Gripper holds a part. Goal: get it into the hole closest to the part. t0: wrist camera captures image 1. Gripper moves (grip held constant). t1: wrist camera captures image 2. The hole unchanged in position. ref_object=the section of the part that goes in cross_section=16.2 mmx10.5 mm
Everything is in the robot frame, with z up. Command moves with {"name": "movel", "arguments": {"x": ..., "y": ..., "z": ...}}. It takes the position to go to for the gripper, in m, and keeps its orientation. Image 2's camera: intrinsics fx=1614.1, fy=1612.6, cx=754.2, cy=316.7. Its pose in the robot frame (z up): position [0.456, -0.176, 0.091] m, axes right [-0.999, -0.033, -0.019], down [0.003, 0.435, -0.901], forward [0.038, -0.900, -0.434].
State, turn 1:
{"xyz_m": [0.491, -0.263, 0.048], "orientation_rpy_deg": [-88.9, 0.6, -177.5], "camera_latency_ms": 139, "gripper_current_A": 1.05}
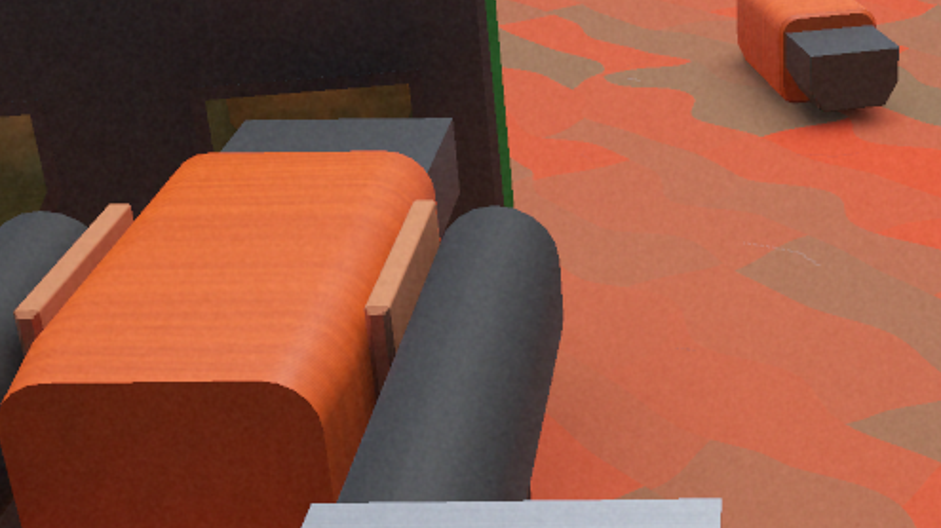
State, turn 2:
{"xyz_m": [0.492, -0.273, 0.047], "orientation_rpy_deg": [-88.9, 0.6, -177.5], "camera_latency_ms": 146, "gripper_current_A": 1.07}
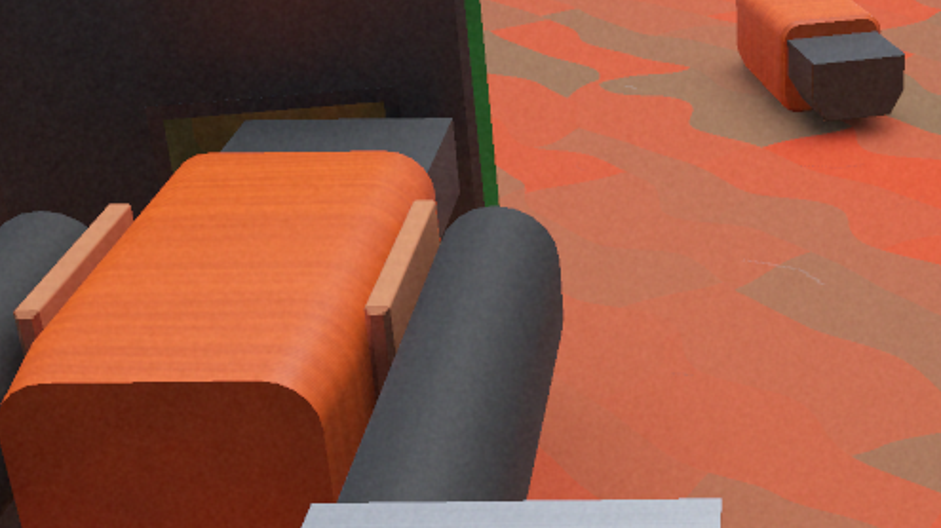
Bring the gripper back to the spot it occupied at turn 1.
{"name": "movel", "arguments": {"x": 0.491, "y": -0.263, "z": 0.048}}

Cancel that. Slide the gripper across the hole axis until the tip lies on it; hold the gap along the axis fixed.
{"name": "movel", "arguments": {"x": 0.498, "y": -0.272, "z": 0.047}}
